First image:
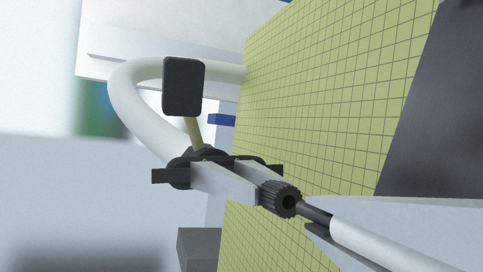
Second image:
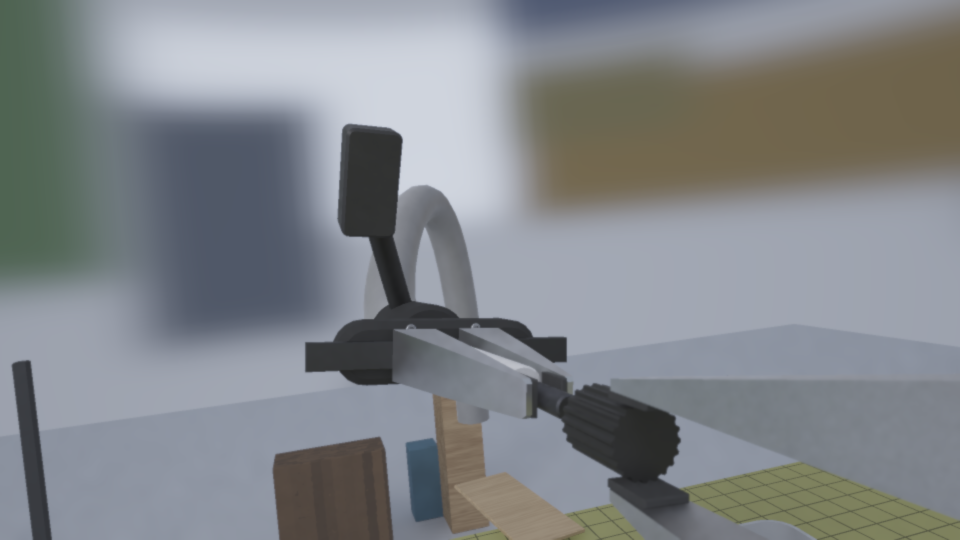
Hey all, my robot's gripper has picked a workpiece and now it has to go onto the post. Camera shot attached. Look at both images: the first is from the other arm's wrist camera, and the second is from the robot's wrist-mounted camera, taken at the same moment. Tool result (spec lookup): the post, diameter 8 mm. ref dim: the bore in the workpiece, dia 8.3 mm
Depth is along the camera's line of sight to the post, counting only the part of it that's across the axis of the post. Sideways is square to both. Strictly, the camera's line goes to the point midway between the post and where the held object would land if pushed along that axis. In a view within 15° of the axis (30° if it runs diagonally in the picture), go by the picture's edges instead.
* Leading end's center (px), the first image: (288, 202)
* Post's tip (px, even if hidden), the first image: (301, 207)
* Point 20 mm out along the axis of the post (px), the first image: (283, 199)
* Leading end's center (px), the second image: (592, 418)
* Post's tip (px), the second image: (569, 408)
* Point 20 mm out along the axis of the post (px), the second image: (606, 424)
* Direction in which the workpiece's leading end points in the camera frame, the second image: [-0.33, 0.01, 0.94]
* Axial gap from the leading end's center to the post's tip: 0.013 m
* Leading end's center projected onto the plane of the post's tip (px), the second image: (569, 408)
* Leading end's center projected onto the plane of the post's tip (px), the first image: (301, 207)
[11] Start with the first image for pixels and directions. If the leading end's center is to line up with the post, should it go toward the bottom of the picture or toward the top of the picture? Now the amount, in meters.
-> 0.000 m
